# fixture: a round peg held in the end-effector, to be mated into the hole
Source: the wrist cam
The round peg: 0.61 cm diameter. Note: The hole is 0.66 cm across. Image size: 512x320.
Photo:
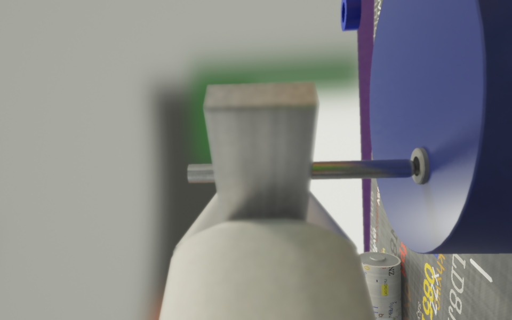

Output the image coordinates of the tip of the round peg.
(415, 168)

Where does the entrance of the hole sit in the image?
(416, 166)

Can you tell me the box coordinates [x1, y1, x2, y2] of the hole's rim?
[412, 156, 420, 176]

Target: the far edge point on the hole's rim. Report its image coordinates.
(412, 166)

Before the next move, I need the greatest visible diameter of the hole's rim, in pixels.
20

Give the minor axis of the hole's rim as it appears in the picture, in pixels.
7

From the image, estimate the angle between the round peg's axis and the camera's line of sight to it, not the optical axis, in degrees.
66.2

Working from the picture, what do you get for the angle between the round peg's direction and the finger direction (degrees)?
90.0

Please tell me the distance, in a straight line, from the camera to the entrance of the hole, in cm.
12.4 cm

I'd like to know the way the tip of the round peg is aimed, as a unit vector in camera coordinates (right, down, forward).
[1.00, -0.03, -0.02]

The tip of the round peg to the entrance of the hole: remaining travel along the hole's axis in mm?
0.2 mm

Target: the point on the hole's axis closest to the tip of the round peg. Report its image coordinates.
(415, 166)

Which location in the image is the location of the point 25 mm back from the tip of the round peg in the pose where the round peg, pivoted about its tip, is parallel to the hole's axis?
(337, 170)

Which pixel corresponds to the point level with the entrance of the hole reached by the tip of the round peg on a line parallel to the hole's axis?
(416, 168)

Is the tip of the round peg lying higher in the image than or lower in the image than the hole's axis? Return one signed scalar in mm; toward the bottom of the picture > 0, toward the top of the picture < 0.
0.6

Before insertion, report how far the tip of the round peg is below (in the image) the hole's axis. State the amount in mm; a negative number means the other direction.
0.6

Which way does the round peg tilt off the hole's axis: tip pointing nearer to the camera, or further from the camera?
Further

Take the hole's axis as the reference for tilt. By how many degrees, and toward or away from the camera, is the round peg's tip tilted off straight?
4.5 degrees, away from the camera.

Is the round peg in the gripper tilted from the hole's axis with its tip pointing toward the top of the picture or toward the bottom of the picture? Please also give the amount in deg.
0.4° down
